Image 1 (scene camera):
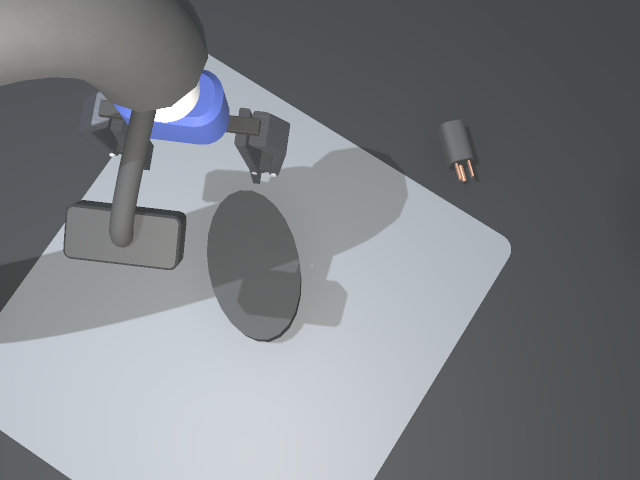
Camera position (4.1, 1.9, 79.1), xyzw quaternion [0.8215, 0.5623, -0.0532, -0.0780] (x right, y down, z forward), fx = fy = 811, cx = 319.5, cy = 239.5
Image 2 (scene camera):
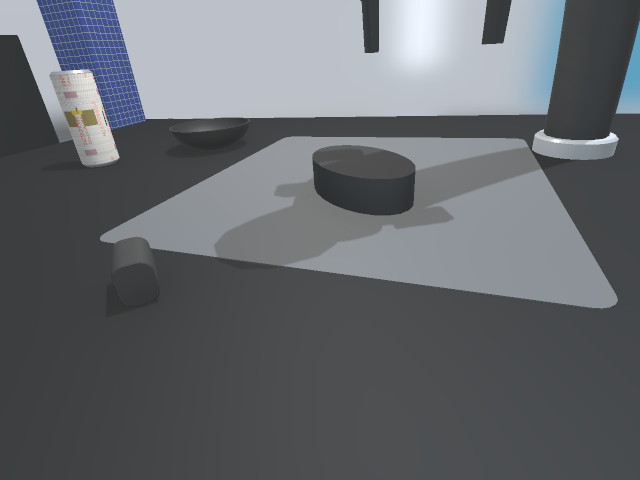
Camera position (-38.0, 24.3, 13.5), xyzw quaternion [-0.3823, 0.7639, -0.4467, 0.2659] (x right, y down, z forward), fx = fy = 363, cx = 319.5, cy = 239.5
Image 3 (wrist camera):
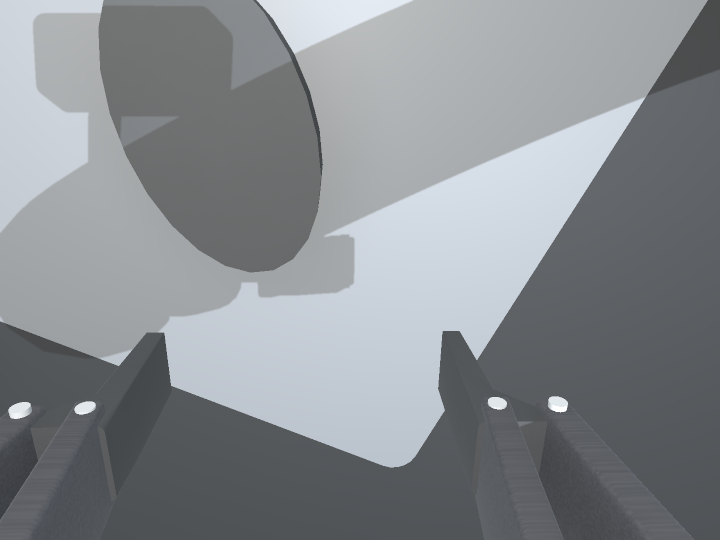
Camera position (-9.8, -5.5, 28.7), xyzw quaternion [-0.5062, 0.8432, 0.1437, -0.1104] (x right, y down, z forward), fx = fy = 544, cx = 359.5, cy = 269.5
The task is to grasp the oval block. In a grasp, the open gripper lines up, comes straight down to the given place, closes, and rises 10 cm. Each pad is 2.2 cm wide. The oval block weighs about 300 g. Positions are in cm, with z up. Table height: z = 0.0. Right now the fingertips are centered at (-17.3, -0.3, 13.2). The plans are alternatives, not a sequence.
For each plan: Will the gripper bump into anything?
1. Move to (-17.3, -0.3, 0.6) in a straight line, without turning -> Yes.
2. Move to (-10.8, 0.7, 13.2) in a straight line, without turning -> No.
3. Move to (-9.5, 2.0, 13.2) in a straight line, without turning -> No.
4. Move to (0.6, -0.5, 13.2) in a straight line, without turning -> No.
